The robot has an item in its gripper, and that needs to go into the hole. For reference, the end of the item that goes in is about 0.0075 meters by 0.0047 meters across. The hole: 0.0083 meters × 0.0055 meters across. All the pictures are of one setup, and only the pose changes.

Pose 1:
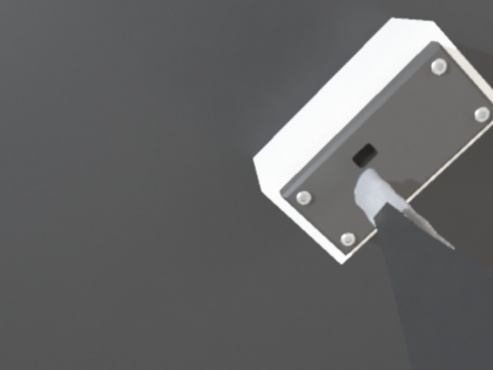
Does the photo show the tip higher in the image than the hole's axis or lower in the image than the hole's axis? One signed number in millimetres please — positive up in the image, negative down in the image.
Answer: -7.5
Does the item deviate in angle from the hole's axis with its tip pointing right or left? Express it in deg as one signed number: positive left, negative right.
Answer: 2
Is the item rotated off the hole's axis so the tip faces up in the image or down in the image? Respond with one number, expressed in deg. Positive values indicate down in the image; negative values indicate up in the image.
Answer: -1
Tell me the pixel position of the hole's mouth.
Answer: (364, 155)
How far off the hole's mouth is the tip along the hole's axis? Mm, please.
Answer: 5.3 mm

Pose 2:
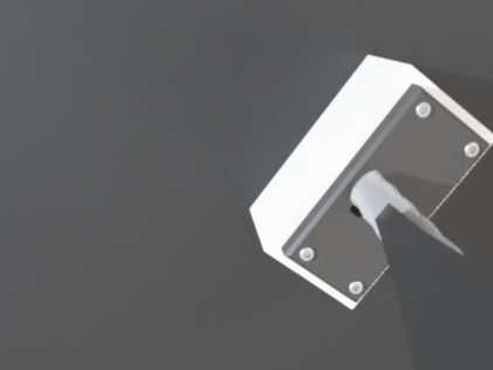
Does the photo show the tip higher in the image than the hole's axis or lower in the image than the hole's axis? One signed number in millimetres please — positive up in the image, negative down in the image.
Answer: 8.5
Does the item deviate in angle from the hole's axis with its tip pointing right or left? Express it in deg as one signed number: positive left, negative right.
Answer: -1
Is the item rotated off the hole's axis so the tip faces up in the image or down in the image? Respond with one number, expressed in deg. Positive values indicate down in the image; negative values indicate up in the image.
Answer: -1
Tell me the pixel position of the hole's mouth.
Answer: (361, 205)
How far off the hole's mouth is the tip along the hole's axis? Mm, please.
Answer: 0.2 mm

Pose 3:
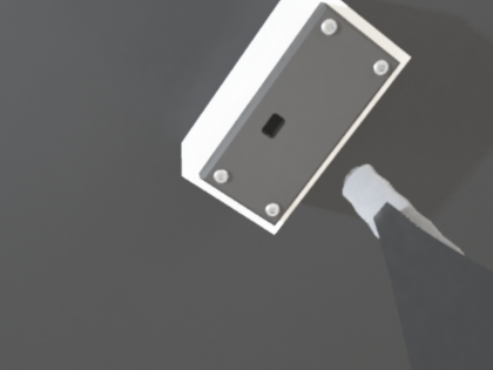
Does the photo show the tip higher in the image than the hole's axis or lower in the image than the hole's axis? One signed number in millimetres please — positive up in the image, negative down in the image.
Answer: -14.0
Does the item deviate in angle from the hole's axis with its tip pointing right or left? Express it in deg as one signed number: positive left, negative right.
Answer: 2
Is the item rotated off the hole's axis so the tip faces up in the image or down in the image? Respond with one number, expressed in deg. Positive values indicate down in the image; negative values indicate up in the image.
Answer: -1
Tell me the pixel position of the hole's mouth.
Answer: (273, 126)
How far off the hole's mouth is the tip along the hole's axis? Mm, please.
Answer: 13.5 mm

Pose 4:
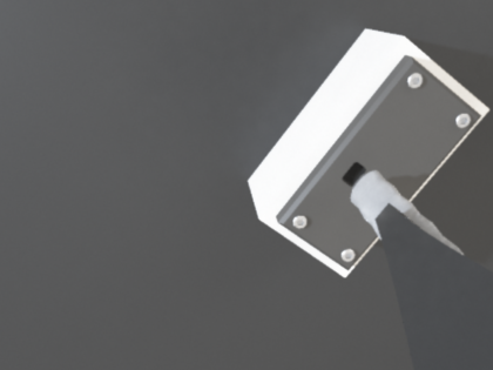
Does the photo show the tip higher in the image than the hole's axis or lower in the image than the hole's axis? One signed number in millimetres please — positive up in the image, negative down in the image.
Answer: 0.0
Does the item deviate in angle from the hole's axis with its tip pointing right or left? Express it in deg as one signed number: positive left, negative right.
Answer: 0
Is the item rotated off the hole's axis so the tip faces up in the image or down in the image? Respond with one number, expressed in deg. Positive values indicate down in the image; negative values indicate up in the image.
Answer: 0
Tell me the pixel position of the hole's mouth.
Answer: (354, 174)
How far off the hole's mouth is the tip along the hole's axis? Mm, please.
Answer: 8.1 mm
